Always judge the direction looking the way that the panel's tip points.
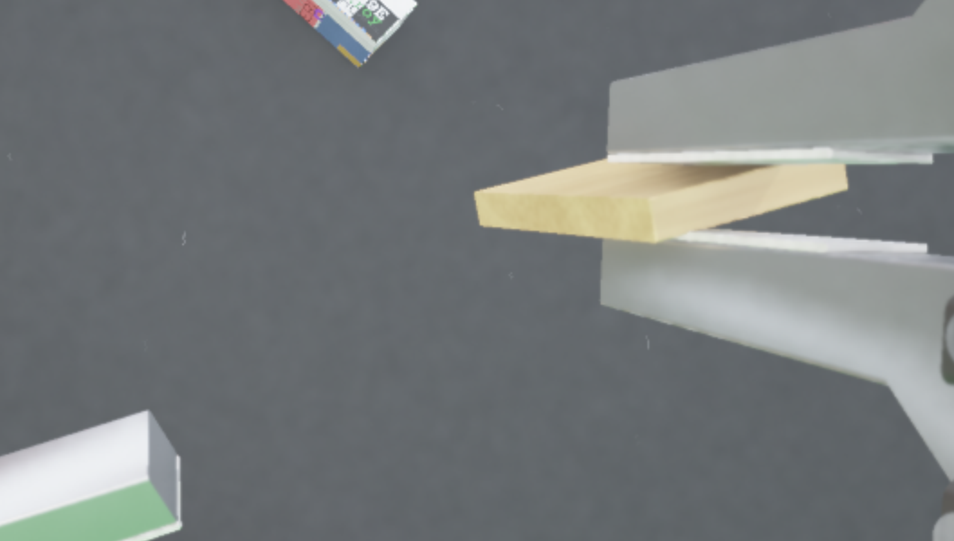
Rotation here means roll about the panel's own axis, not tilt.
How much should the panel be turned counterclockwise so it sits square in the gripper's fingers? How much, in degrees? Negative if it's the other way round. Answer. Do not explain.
-14

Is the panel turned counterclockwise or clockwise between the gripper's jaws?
counterclockwise
